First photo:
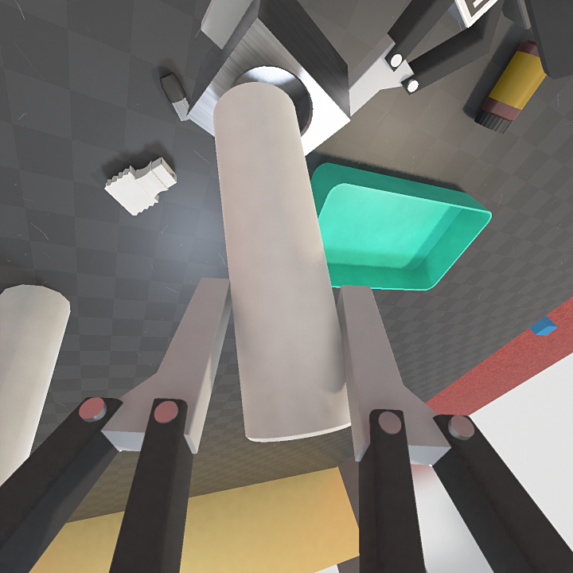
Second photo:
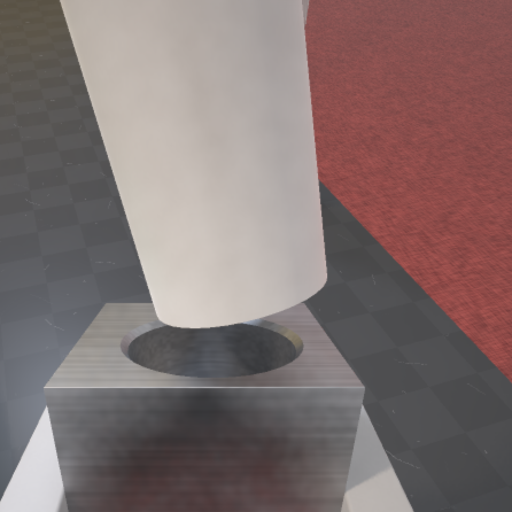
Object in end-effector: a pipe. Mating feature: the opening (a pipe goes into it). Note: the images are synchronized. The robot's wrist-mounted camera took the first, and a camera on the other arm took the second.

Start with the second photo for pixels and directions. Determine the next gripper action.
Swing the pipe's back end 13° to the right and 3° away from the viewer, pivoting on its tip. Shift the pipe 5 mm to the left and 2 mm toward the viewer. Then push it straight in.
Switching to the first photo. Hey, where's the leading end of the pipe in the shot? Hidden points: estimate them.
[255, 121]
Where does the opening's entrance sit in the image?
[270, 111]
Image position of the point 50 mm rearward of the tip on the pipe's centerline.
[272, 231]
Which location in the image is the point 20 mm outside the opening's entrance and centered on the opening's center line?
[266, 145]
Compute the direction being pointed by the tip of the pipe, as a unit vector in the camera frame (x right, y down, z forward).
[-0.15, -0.94, 0.29]
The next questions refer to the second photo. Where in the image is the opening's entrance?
[211, 340]
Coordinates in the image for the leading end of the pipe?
[239, 292]
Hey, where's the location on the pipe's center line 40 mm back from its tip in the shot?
[186, 30]
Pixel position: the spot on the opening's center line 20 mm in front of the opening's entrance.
[212, 233]
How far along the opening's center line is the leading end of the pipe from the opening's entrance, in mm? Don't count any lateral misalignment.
9 mm
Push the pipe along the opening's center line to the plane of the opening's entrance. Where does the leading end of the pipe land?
[237, 336]
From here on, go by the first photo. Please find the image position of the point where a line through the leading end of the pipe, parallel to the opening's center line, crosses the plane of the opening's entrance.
[257, 106]
